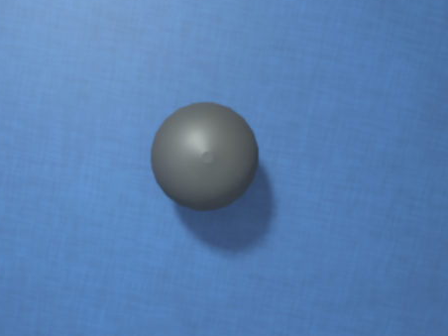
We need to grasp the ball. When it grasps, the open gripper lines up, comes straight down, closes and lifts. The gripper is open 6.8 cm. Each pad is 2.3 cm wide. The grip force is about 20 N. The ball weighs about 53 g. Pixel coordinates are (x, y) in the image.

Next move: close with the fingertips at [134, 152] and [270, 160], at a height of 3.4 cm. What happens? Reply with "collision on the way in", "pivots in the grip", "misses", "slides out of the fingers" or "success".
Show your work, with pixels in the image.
Way in: clear.
The fingers overlap it by 2.1 cm from their tips.
Width at the pads: 5.2 cm
Once gripped, the pads press on it about 10° from head-on.
Weight: about 53 g
Center of mass: [204, 157], 0.1 cm horizontally from the middle of where it's gripped
The pads can hold that.
Answer: success
